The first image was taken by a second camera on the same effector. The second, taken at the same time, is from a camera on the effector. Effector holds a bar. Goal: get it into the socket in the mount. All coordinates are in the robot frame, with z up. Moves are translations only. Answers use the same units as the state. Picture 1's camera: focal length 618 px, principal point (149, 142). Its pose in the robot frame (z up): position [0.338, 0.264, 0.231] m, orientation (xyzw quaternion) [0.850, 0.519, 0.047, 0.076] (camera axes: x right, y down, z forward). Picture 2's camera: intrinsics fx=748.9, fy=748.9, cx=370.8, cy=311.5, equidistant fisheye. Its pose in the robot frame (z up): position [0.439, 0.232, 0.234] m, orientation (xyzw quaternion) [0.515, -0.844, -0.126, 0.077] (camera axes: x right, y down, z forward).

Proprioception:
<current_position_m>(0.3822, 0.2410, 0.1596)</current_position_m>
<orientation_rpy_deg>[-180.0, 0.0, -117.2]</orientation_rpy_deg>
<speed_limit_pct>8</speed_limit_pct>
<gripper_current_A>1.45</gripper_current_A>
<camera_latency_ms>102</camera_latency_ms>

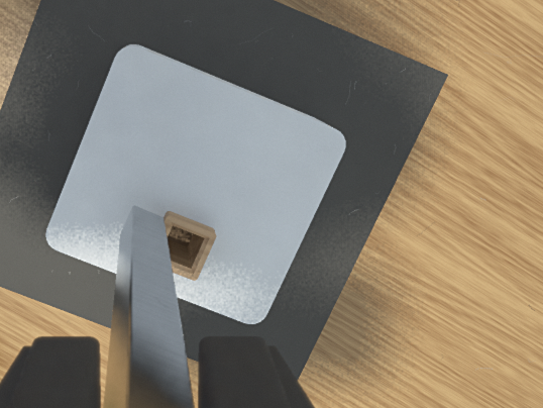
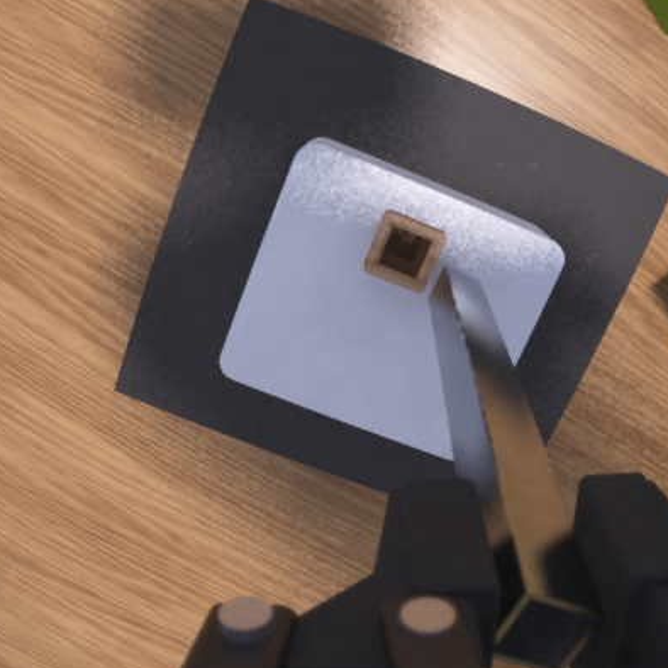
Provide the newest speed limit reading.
8%
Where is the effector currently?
(0.3822, 0.2410, 0.1596)
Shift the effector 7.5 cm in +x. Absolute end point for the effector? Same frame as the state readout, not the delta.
(0.4572, 0.2410, 0.1596)
